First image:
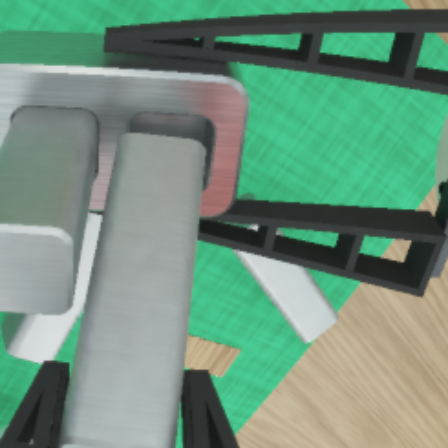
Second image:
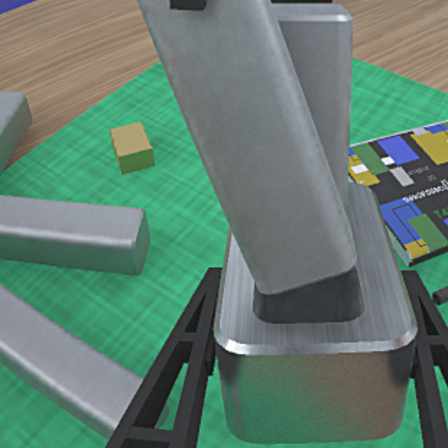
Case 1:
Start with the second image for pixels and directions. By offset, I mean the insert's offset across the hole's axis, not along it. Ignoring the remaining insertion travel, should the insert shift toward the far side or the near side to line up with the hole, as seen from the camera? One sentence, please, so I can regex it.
It should shift toward the near side.

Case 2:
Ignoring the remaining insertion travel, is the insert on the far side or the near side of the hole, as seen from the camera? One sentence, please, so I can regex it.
It is on the far side.

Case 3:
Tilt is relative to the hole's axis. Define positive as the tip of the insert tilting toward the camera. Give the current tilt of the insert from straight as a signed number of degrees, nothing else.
4

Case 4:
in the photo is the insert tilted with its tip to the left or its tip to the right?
right

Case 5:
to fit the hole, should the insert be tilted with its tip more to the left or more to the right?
left
